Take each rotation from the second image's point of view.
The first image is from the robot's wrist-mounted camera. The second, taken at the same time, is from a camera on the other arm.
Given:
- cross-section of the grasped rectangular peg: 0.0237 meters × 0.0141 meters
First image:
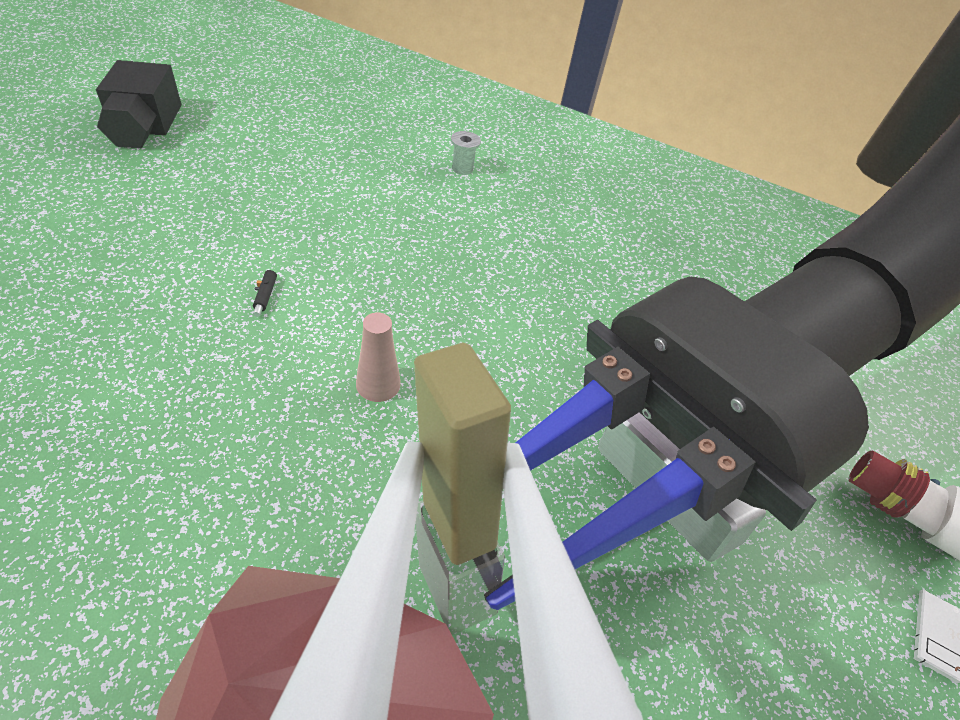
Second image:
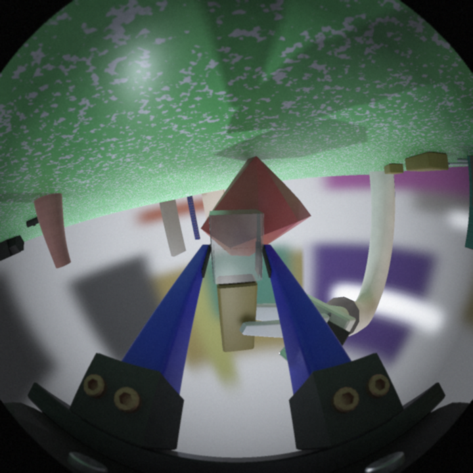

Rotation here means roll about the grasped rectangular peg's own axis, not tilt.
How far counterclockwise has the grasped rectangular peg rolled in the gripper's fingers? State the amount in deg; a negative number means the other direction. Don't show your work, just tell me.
-25
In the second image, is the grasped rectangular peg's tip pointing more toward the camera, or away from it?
Toward
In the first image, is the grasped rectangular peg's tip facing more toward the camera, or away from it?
Away
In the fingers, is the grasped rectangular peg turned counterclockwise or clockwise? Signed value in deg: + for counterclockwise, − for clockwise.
-25
